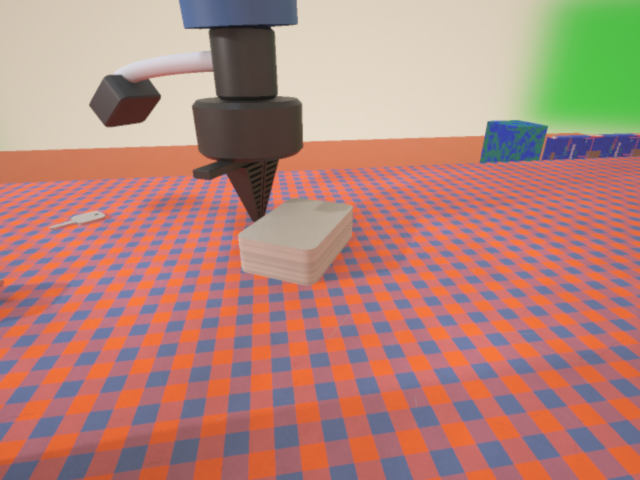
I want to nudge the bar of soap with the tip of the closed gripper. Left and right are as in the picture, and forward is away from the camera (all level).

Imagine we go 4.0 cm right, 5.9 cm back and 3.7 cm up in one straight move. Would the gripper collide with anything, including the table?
Yes.
